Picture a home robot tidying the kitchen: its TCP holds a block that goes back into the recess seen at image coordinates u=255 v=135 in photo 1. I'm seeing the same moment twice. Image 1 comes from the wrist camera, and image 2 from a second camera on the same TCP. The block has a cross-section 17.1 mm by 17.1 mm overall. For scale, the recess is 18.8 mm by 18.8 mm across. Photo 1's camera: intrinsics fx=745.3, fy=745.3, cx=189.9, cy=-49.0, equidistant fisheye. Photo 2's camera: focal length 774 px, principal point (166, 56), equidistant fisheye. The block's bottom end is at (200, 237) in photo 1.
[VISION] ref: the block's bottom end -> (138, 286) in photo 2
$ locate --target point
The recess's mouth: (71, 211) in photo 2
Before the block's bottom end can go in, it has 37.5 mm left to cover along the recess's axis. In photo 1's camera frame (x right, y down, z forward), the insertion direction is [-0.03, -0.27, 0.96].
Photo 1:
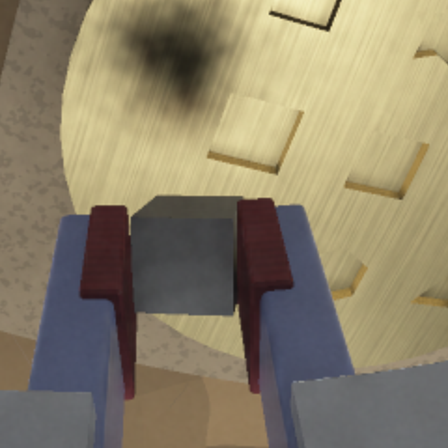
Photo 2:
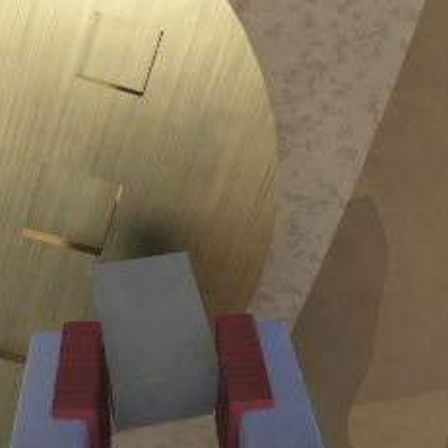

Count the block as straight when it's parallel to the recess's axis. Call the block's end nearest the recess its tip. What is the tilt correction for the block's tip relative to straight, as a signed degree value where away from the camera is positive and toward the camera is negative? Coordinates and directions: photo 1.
-26°

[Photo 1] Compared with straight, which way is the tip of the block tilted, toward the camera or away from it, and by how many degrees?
Away from the camera, 26°

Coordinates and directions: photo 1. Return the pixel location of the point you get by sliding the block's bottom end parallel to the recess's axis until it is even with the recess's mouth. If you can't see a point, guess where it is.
(193, 143)

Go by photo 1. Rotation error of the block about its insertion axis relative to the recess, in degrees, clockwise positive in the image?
-20

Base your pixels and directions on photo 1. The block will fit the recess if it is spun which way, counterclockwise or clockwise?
clockwise

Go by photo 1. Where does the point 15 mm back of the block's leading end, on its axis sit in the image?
(189, 255)

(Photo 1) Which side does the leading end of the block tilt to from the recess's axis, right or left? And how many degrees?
6° right

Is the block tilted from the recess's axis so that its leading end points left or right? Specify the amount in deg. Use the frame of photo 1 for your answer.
6° right

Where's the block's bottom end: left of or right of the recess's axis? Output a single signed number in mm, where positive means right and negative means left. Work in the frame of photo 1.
-15.0

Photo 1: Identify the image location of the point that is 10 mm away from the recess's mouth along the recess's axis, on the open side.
(259, 156)

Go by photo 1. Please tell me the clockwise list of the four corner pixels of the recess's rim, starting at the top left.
(231, 92), (304, 111), (277, 175), (206, 157)

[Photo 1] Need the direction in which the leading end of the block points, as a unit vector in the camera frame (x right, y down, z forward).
[0.14, 0.16, 0.98]

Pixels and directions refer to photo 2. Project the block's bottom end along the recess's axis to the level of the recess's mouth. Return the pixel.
(136, 202)

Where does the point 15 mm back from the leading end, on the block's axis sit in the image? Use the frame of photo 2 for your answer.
(155, 357)

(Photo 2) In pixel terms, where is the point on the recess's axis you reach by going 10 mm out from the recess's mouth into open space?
(68, 230)

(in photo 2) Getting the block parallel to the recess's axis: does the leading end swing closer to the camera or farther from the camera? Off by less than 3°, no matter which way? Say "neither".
Farther
